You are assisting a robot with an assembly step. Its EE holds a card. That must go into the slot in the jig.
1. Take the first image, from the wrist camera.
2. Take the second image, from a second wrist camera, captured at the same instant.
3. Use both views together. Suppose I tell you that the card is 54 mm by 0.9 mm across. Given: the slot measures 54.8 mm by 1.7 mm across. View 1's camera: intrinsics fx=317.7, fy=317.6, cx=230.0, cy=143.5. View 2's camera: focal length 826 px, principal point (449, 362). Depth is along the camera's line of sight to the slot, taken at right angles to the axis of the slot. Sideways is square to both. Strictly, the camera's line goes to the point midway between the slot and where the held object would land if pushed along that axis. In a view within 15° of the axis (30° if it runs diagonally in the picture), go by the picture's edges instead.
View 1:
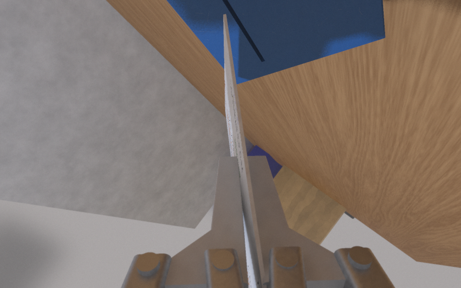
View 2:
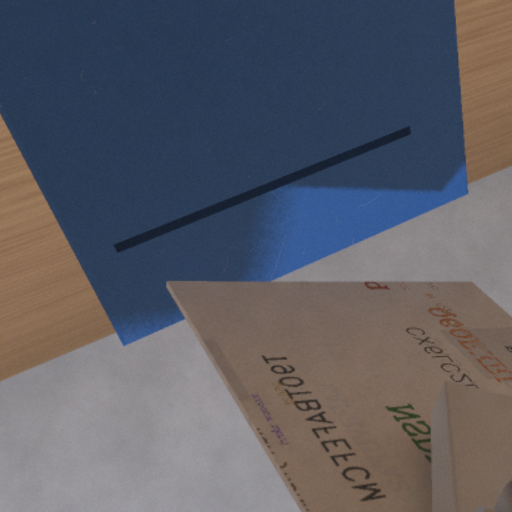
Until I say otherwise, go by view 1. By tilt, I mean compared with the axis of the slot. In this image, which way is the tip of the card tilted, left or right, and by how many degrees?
Left, 5 degrees
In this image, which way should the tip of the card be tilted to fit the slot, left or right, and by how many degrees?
Right, 5 degrees
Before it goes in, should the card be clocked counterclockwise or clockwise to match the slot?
counterclockwise
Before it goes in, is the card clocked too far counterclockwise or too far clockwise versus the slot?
clockwise
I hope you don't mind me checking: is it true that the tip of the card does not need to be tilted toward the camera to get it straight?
No
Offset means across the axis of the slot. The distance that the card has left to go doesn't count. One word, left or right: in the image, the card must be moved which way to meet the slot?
right
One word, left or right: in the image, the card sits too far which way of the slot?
left
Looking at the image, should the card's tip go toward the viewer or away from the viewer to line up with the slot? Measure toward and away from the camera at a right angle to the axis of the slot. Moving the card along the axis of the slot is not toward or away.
toward
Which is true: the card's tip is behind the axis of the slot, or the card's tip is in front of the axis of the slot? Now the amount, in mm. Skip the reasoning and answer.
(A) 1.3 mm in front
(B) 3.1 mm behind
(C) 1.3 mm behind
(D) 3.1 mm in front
B
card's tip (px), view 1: (225, 71)
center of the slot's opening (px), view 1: (239, 22)
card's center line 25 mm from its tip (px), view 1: (232, 126)
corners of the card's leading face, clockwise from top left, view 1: (223, 17), (226, 17), (227, 107), (225, 108)
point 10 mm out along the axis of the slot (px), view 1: (240, 42)
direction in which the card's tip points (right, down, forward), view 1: [-0.11, -0.88, 0.45]
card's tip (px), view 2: (336, 283)
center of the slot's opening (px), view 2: (271, 185)
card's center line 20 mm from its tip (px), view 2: (394, 348)
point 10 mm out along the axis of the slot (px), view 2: (296, 214)
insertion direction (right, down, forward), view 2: [-0.53, -0.60, 0.60]
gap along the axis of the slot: 21.4 mm
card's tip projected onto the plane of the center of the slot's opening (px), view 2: (282, 218)
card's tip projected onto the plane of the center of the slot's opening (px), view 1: (224, 29)
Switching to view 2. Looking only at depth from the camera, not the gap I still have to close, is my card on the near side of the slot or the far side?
It's on the far side.
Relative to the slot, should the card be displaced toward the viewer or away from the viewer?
Toward the viewer
